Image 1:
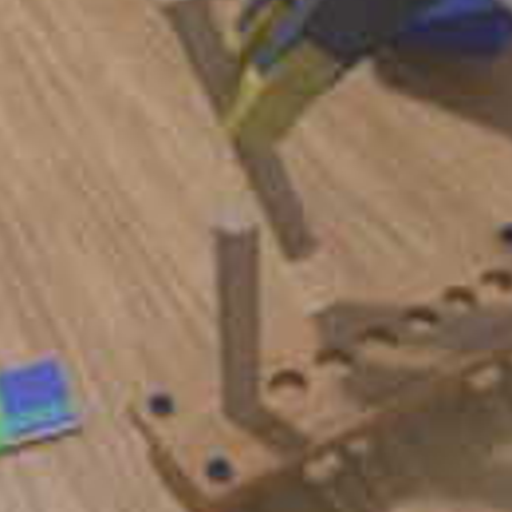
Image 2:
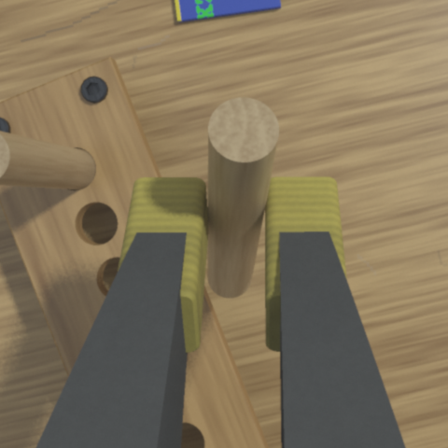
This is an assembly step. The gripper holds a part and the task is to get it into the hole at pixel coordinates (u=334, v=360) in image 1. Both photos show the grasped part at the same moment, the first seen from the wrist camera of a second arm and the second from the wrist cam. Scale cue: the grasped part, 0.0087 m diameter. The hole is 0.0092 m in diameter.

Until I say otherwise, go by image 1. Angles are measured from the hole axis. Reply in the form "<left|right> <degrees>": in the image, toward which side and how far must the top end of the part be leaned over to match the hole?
right 21

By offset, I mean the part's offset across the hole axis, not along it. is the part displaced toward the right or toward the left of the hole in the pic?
toward the left

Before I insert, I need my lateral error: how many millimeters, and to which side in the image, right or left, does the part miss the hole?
8.4 mm, left

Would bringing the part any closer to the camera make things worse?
No

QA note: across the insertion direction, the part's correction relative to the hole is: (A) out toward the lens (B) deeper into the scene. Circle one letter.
A

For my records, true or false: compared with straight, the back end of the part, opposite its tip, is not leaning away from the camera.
False

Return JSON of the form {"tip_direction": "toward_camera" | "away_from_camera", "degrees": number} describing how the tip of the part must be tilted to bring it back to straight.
{"tip_direction": "away_from_camera", "degrees": 2}
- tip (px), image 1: x=300, y=249
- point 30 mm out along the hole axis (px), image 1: x=339, y=255
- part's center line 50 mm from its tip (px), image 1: x=215, y=68
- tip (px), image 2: x=229, y=276
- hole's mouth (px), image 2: x=118, y=278
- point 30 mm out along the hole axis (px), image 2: x=78, y=292
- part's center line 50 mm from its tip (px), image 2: x=238, y=185
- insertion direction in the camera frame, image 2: [0.05, 0.00, 1.00]
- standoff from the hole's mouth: 12.3 mm
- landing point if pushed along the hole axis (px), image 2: x=235, y=271
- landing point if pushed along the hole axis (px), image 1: x=299, y=289
